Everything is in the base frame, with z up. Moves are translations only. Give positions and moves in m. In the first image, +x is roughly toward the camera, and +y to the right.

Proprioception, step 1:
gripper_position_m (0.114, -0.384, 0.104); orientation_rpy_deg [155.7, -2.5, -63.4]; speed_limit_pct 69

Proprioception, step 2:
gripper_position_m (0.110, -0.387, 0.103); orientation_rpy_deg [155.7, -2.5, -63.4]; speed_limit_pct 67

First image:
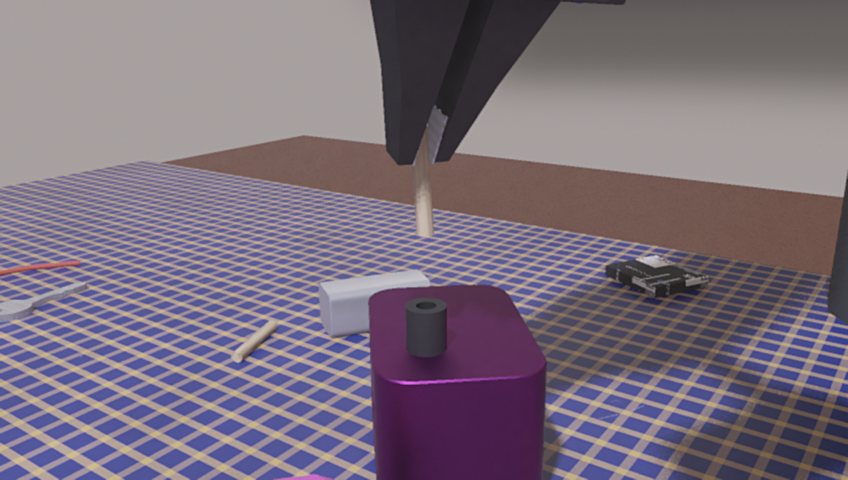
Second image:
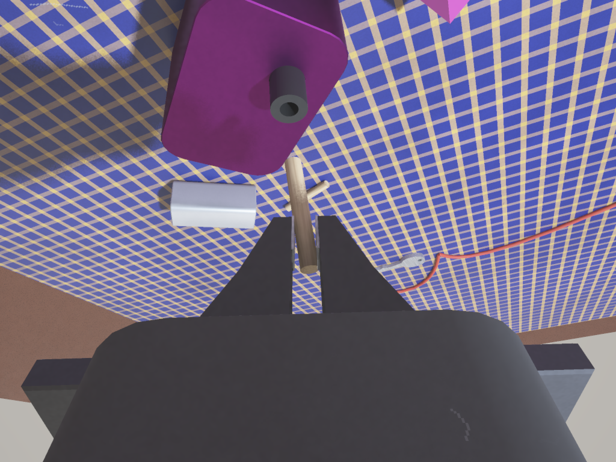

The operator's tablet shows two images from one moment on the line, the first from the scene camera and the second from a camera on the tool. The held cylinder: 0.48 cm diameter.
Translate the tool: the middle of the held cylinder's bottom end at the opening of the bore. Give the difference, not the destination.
(0.000, 0.000, -0.021)
